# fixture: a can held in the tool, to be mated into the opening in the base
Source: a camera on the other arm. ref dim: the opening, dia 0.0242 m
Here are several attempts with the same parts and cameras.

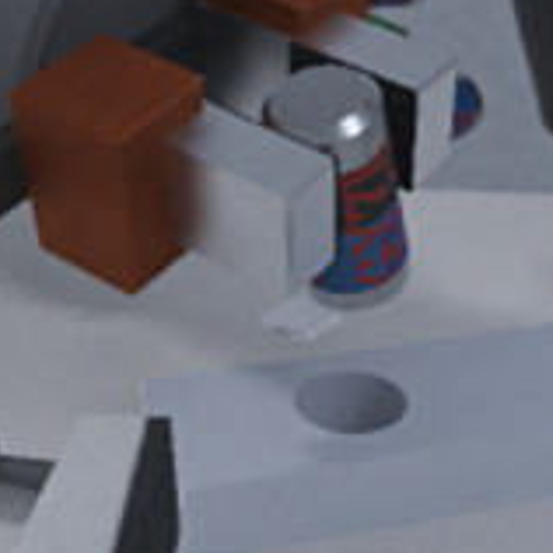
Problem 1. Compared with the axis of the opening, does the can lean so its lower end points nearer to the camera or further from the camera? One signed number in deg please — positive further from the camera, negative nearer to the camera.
17

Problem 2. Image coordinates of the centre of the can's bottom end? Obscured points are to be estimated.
(359, 278)

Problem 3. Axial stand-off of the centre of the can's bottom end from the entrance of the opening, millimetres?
29.3 mm

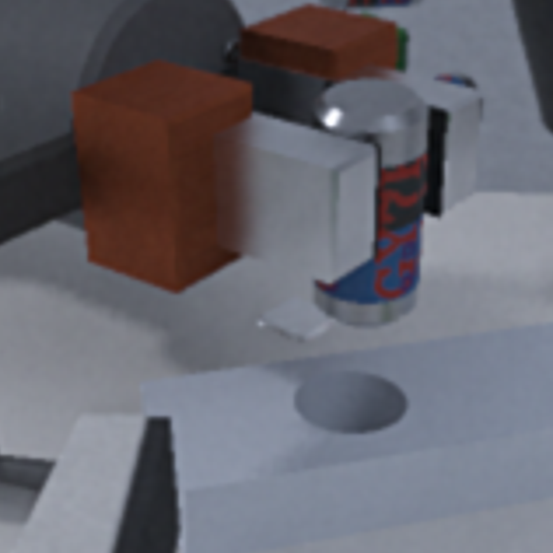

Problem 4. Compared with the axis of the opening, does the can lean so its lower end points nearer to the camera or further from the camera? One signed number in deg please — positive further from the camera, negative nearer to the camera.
3

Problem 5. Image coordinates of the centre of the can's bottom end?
(365, 304)

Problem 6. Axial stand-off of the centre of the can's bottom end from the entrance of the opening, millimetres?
21.6 mm

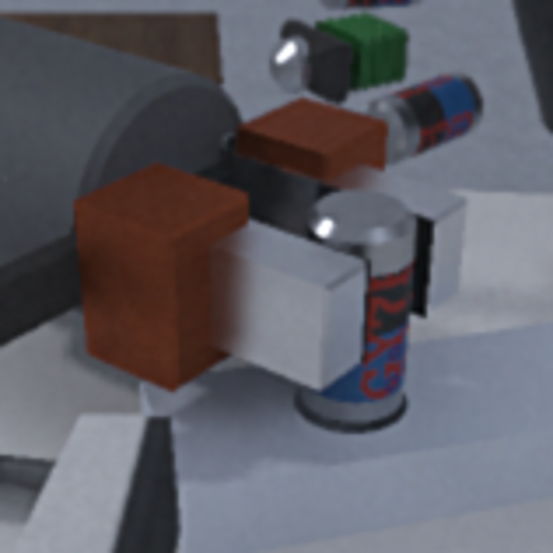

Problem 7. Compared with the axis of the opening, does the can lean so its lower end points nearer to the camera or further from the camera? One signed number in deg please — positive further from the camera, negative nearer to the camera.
0

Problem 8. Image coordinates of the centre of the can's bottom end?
(351, 401)

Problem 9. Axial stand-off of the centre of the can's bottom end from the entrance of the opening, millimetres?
0.2 mm

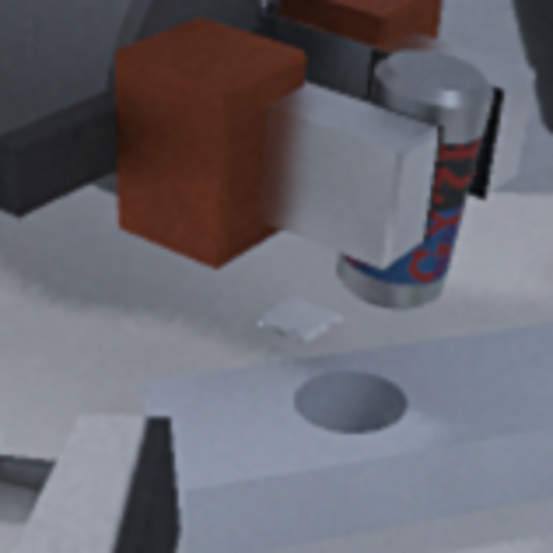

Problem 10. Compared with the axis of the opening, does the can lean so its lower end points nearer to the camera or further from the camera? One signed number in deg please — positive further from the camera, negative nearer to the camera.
2

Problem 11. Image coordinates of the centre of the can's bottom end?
(387, 285)

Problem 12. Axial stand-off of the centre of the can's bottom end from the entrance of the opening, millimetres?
29.8 mm

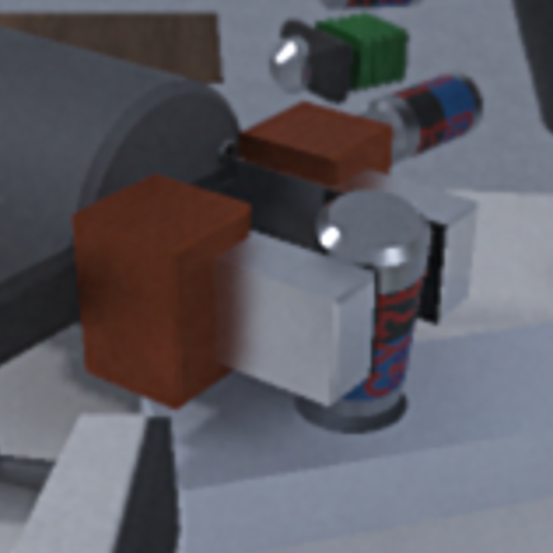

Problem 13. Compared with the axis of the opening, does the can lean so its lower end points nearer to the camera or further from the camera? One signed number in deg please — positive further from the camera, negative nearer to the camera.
13

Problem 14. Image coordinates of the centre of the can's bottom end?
(351, 386)

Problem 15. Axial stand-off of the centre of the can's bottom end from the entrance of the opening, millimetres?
3.9 mm

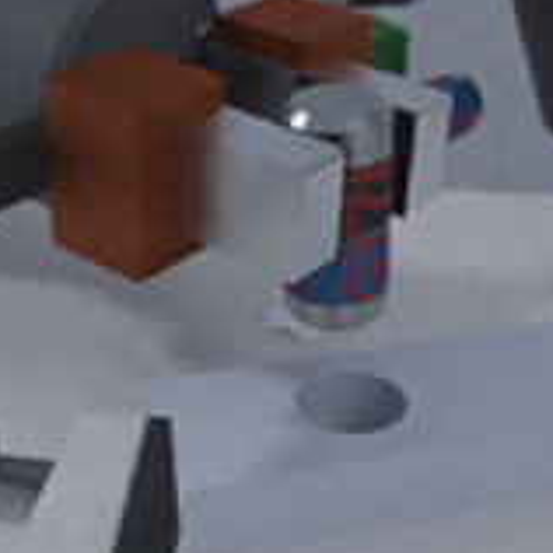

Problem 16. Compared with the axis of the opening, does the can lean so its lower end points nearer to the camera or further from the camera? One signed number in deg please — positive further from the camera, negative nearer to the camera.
0

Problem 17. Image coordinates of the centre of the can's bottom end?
(335, 309)

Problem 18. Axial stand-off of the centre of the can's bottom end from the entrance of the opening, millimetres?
20.2 mm

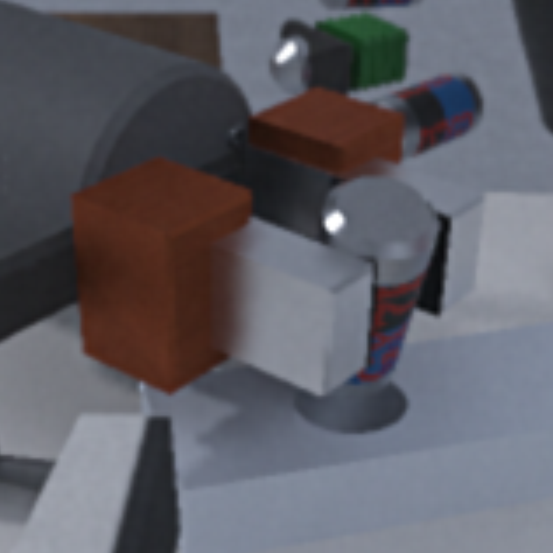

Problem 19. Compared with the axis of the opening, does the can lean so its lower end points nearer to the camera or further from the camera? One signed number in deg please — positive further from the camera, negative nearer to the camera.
18

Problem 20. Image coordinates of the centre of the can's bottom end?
(343, 363)

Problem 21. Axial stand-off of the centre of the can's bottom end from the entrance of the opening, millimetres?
8.4 mm

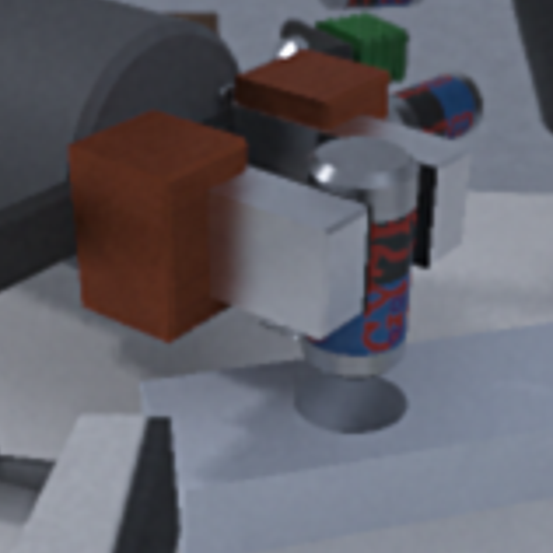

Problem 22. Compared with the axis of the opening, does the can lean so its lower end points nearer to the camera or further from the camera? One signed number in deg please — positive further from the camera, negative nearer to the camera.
0

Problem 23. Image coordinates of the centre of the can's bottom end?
(352, 357)

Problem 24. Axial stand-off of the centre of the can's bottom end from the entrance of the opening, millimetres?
11.0 mm
